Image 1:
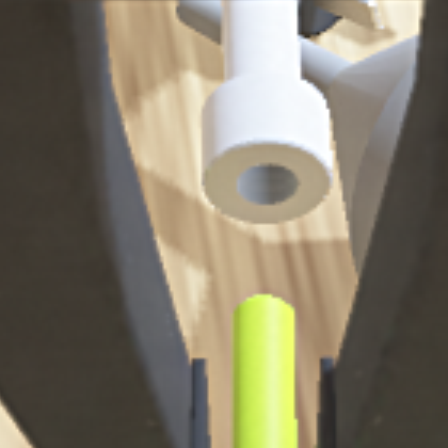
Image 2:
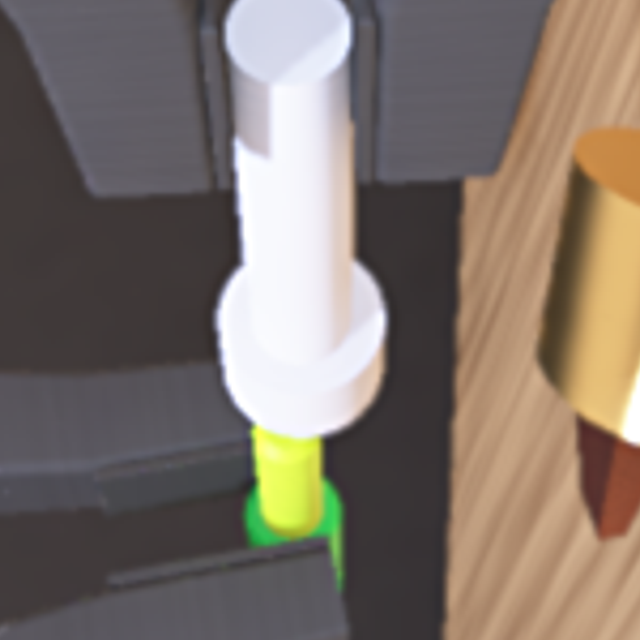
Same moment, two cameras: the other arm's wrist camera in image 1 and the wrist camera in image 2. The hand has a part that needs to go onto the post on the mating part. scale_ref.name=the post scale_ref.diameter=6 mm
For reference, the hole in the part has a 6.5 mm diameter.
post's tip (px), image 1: (263, 308)
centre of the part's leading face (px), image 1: (267, 184)
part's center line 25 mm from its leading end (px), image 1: (258, 9)
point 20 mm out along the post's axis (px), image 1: (263, 150)
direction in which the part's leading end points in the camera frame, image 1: [0.04, 0.87, -0.48]
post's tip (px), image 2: (286, 428)
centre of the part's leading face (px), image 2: (303, 362)
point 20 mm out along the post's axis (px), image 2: (280, 348)
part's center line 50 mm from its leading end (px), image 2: (289, 67)
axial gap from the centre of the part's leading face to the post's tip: 17 mm
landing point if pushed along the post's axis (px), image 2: (307, 429)
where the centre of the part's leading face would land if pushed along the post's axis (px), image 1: (267, 318)

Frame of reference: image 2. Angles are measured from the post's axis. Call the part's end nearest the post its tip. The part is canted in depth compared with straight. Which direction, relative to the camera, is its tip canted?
Toward the camera

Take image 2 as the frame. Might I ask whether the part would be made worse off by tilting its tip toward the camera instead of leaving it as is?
Yes
